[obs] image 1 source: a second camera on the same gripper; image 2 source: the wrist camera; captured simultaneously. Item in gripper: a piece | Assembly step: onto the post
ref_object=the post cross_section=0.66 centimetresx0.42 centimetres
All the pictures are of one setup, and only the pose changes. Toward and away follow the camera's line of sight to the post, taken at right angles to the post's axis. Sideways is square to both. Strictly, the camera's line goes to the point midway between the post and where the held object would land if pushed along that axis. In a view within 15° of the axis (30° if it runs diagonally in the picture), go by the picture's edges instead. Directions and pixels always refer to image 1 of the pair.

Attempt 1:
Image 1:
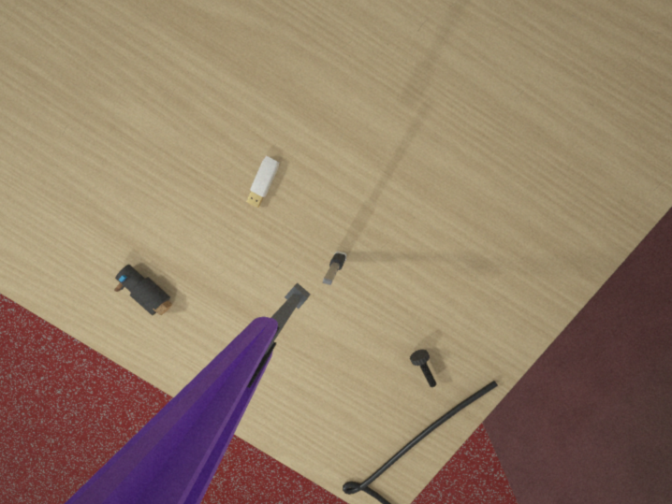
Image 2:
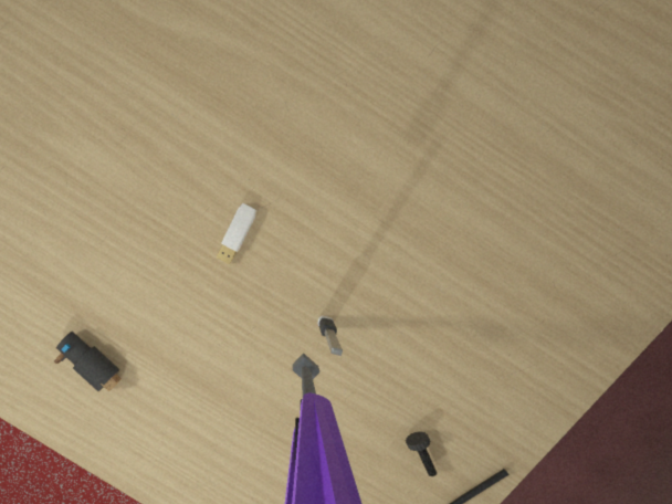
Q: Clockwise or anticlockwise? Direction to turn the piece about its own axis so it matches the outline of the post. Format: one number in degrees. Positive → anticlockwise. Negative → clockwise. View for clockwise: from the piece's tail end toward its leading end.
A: +28
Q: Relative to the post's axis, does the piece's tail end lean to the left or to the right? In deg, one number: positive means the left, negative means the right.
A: -1
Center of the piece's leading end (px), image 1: [299, 293]

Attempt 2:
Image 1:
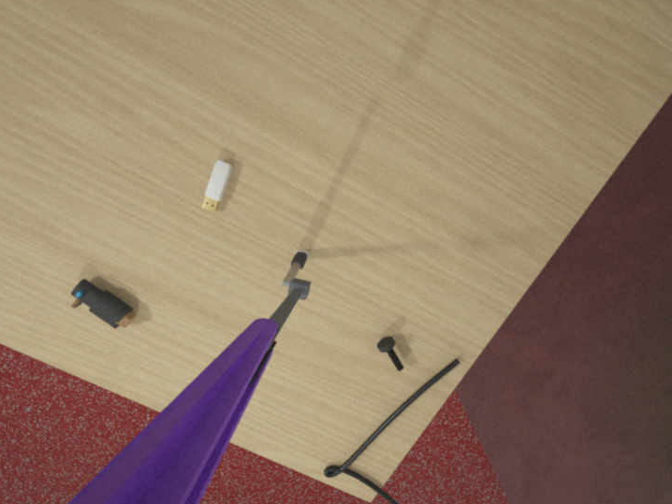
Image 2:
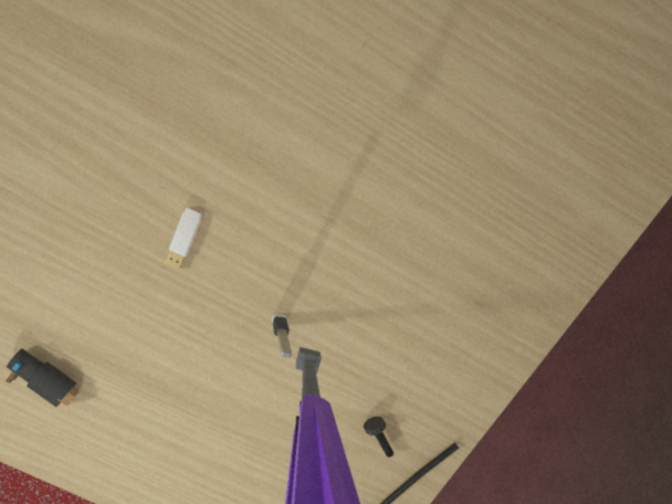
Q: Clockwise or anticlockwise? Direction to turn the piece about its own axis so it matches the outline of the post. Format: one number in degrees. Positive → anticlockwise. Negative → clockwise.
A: +3
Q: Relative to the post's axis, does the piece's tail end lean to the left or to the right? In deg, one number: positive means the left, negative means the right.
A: +5
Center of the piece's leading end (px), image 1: [301, 286]

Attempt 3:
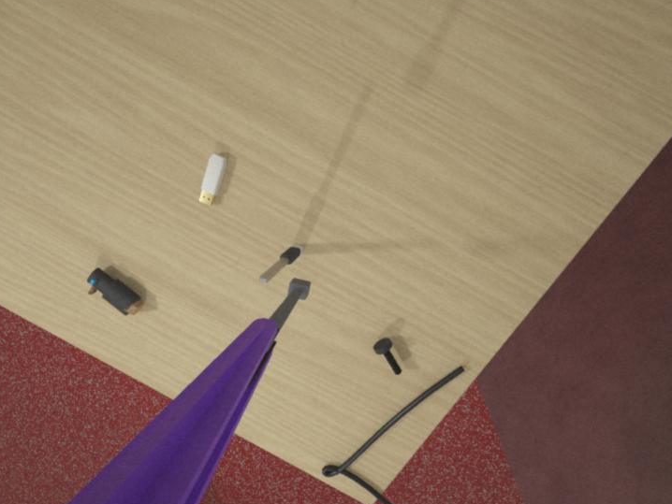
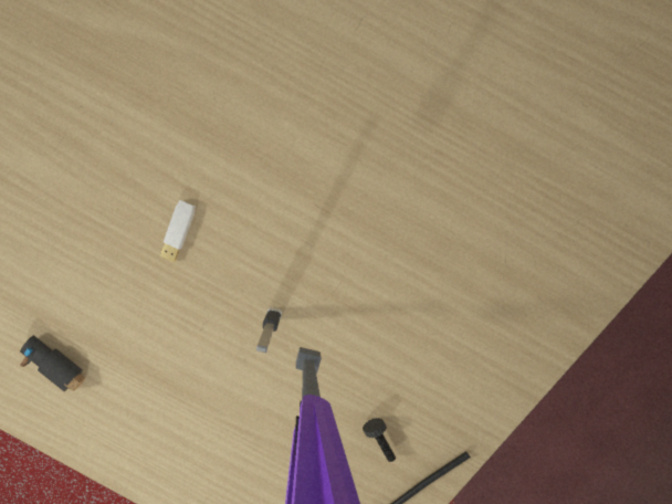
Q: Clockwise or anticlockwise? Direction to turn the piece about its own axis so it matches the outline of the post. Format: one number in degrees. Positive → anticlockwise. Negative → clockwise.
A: +4
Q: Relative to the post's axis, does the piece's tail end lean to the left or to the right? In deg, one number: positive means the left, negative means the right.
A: -2
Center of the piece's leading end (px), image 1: [301, 286]

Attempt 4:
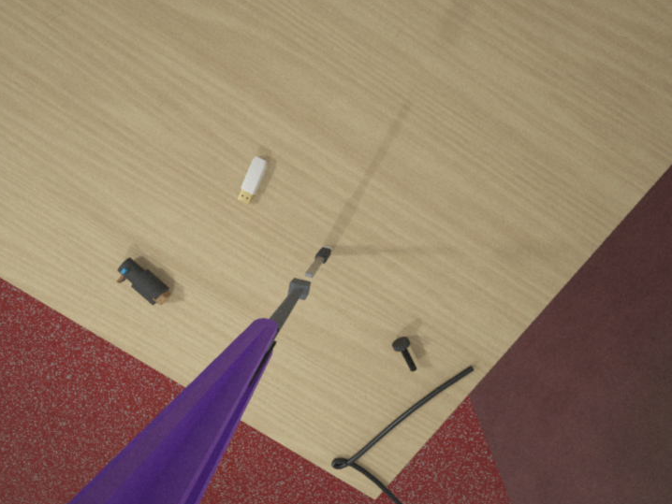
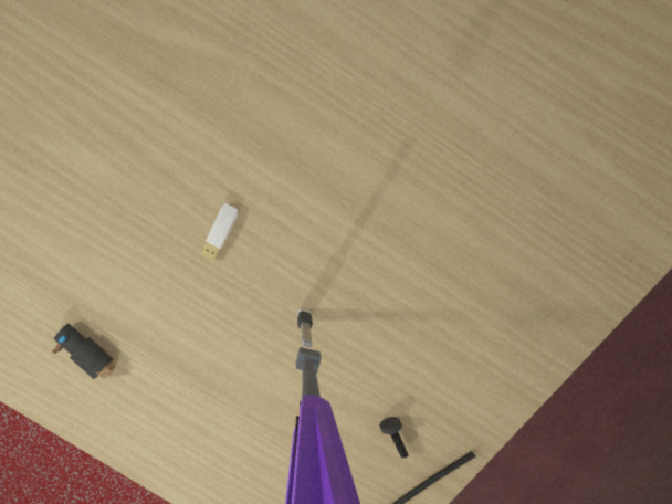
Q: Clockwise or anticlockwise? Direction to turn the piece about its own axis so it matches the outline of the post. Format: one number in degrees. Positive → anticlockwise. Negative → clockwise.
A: 0
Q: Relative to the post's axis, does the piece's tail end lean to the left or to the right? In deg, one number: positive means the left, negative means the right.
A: 0
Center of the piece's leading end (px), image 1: [301, 286]

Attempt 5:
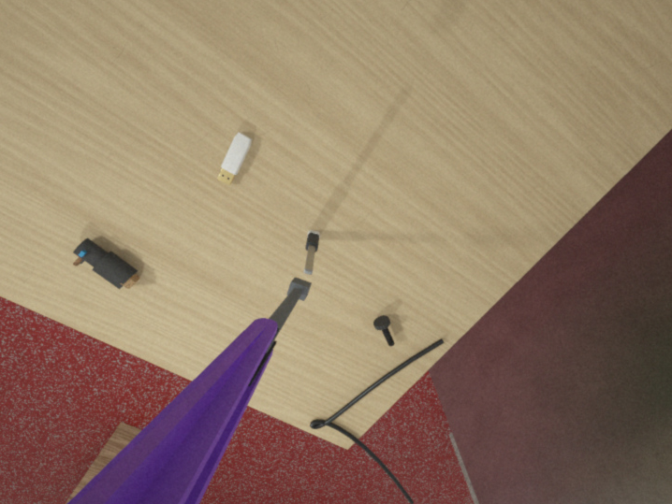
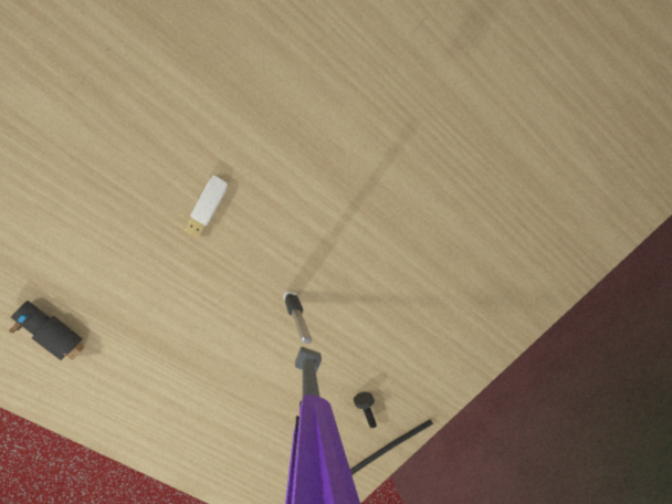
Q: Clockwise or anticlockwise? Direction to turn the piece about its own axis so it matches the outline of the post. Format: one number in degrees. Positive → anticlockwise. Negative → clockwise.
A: +2
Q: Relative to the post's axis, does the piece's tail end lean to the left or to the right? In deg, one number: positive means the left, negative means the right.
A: +10
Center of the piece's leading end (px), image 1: [301, 286]

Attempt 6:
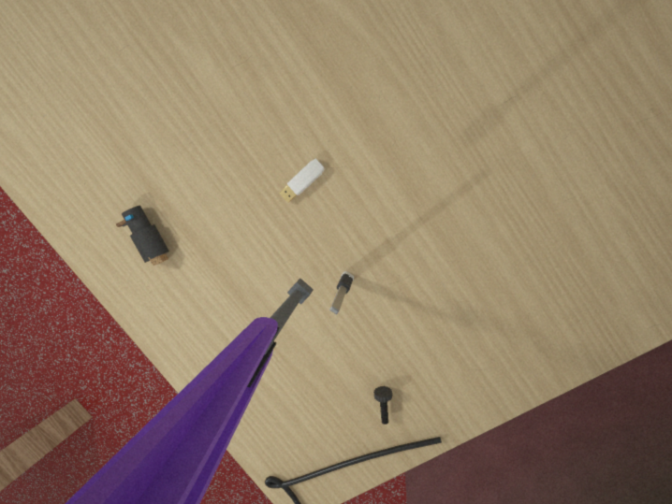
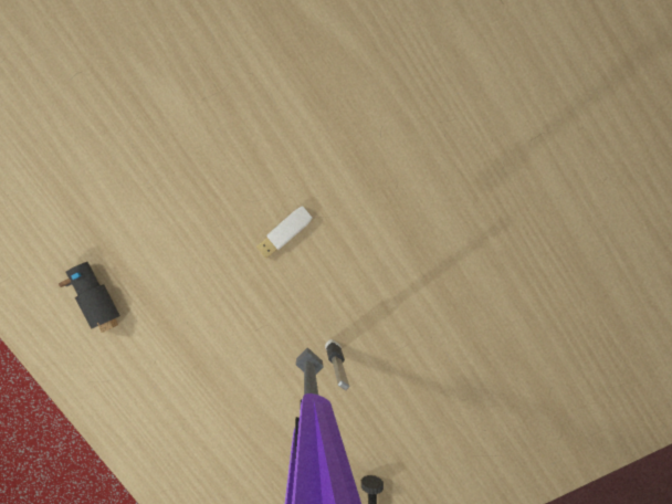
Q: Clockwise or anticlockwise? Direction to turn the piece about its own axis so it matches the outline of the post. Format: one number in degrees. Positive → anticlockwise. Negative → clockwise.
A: +8
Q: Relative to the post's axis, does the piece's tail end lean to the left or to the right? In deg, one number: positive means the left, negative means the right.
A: 0
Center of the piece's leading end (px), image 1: [302, 288]
